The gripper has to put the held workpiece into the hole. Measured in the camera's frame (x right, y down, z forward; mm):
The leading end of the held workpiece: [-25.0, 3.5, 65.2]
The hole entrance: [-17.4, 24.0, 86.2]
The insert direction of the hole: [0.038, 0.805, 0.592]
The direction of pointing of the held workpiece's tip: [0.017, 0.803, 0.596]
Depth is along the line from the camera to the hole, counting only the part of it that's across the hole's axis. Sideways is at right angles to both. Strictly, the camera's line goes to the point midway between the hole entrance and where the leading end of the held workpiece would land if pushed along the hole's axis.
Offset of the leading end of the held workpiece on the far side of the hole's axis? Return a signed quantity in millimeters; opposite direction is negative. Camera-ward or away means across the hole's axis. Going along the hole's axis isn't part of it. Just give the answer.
-1.8
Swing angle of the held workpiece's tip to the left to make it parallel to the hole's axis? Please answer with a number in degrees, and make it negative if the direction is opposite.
-1
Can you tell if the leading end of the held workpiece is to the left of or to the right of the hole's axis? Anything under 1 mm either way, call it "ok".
Left
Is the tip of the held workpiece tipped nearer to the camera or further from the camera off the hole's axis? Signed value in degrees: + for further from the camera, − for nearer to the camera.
+1
